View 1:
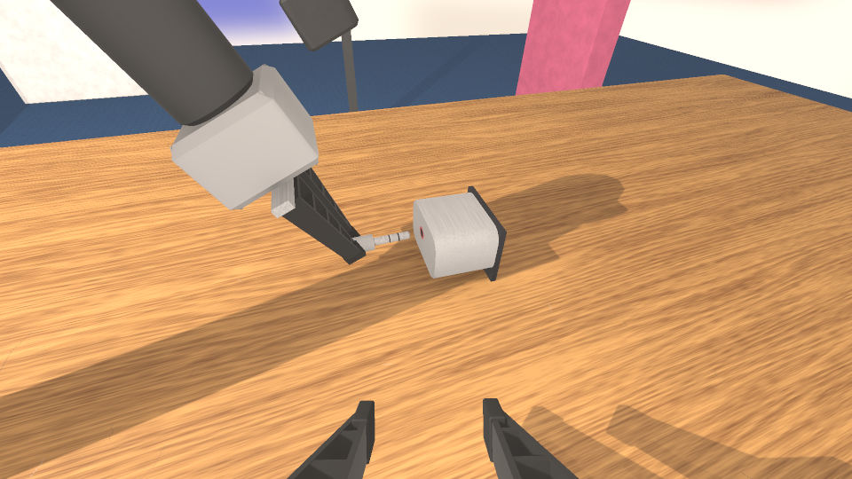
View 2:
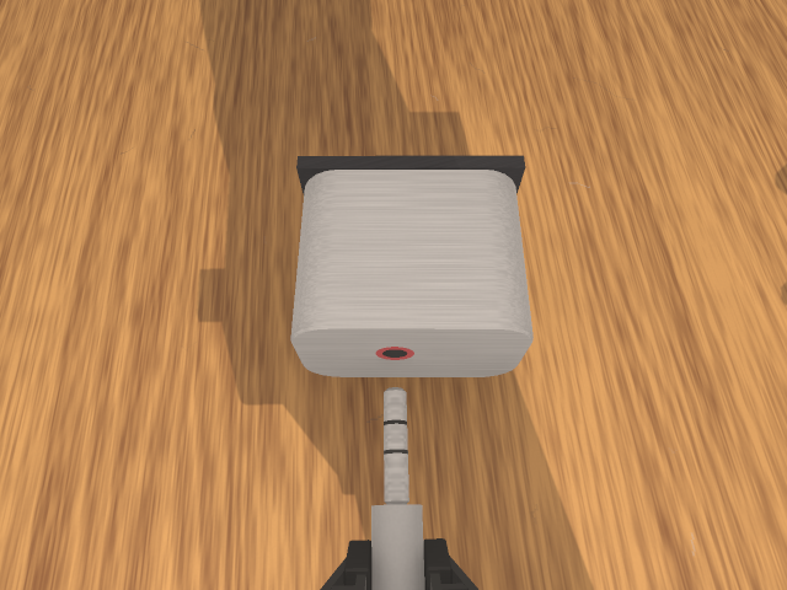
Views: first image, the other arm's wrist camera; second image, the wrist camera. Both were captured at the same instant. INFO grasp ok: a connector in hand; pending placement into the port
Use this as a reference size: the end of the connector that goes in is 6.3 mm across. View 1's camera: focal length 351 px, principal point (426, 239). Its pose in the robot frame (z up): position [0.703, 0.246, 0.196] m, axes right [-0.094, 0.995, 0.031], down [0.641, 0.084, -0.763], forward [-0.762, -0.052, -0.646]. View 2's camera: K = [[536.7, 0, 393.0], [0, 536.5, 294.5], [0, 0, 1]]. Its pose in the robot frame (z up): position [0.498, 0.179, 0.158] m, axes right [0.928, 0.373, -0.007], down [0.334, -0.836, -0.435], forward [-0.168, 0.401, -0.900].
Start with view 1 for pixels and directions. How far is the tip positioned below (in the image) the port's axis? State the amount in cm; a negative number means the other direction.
0.00
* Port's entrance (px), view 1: (421, 232)
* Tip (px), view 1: (409, 234)
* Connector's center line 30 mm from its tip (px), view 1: (373, 241)
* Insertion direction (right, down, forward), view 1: [0.96, -0.16, 0.23]
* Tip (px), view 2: (394, 389)
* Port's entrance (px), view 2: (394, 353)
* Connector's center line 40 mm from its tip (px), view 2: (397, 549)
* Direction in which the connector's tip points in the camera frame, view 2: [-0.02, -0.91, 0.41]
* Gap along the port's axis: 1.04 cm
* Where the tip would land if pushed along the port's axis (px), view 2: (394, 353)
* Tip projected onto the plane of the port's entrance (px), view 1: (421, 232)

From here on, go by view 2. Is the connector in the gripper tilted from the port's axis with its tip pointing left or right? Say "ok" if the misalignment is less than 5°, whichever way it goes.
ok
